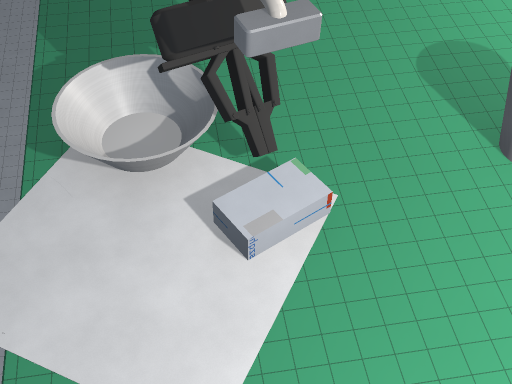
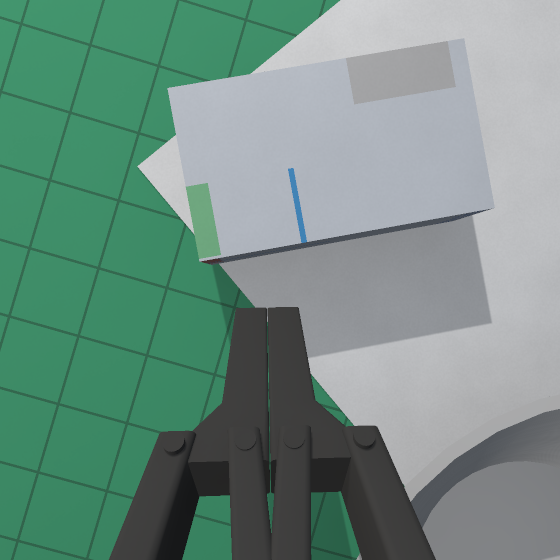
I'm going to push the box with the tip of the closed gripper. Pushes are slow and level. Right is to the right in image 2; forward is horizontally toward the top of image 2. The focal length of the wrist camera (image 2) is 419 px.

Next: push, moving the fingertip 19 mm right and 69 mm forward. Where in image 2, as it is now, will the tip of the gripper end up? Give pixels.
[331, 100]

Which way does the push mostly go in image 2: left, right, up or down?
up

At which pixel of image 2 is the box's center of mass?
[326, 161]

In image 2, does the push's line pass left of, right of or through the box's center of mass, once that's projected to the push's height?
Left of it

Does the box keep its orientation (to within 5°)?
No

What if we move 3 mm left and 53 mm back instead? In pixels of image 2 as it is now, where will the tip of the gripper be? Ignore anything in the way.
[256, 503]
